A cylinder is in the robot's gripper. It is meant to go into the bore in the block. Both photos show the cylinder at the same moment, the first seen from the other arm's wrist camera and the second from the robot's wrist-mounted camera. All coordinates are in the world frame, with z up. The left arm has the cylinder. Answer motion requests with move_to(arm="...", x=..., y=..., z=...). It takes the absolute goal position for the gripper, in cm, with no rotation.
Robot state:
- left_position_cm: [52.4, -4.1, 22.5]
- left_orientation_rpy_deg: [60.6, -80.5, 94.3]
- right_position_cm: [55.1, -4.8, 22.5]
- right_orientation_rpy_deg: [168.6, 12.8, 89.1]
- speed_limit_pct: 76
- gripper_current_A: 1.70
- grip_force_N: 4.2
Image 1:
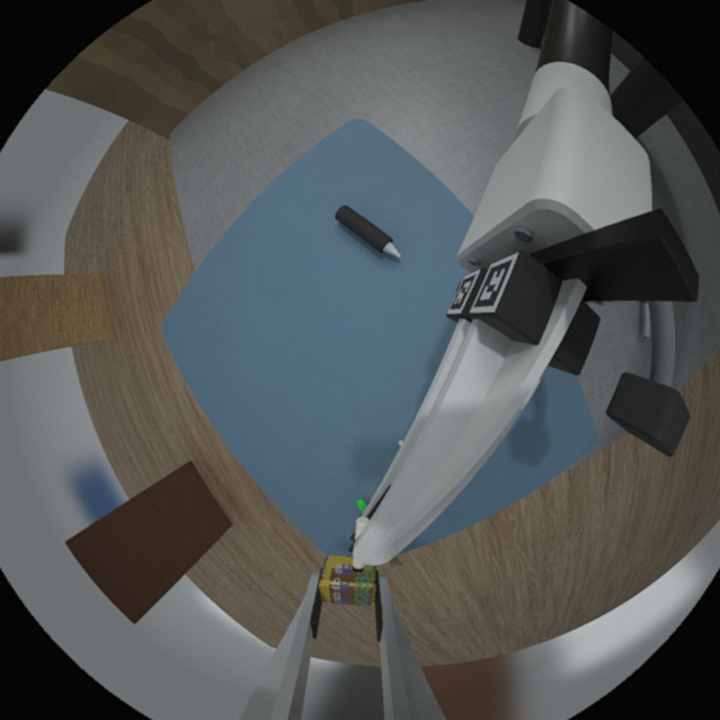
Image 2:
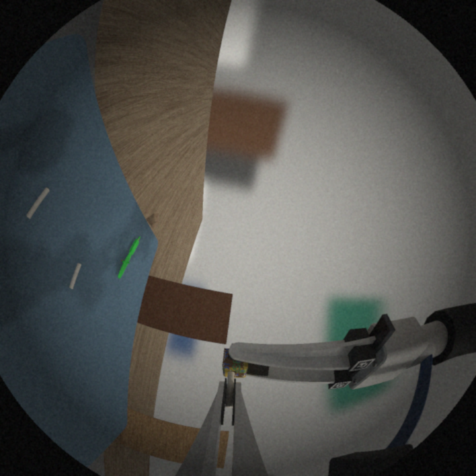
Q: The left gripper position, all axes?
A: [52.4, -4.1, 22.5]
